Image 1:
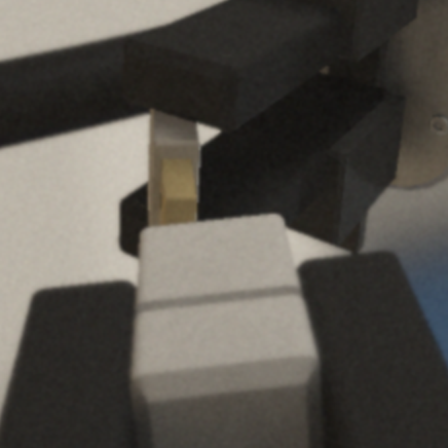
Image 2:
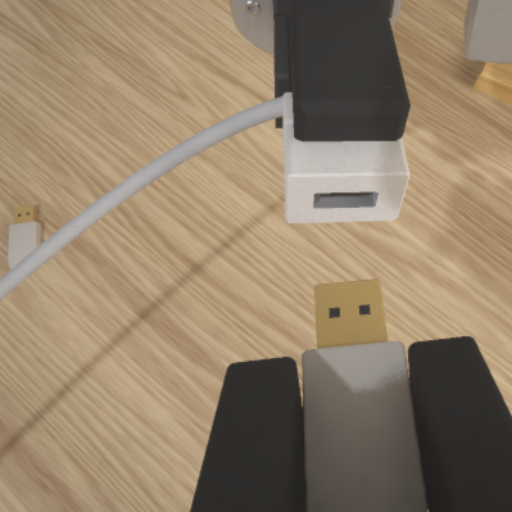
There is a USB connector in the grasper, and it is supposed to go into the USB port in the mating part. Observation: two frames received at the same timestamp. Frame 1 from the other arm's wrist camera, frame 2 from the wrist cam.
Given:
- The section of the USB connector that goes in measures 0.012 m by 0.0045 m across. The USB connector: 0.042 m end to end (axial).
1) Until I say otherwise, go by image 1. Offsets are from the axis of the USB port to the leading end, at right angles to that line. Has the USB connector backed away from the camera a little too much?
Yes
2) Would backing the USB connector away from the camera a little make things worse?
Yes
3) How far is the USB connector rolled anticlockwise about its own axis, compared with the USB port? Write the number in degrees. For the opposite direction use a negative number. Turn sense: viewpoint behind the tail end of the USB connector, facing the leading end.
7.7
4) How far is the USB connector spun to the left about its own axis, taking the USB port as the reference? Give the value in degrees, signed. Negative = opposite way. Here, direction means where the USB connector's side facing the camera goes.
-7.7
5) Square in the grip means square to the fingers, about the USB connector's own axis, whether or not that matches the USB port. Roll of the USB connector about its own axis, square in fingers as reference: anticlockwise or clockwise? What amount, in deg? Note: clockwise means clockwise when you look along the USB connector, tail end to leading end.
0.0°
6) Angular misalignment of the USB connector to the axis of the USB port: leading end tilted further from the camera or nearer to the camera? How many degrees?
0.7° nearer
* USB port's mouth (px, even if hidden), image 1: x=219, y=309
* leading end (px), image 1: x=178, y=239
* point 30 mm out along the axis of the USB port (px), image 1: x=207, y=179
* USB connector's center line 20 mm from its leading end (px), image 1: x=172, y=168
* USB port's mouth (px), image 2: x=345, y=200
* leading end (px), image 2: x=347, y=286
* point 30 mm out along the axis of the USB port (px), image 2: x=362, y=350
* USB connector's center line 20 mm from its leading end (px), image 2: x=357, y=401
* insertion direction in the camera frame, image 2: [-0.10, -0.77, 0.63]
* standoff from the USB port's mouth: 16.2 mm
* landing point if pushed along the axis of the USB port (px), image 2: x=339, y=213
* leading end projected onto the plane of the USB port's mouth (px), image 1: x=179, y=319
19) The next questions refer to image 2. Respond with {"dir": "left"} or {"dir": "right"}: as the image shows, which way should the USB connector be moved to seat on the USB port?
{"dir": "right"}
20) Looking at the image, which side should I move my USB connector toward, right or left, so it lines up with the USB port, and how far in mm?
Right, 1.4 mm
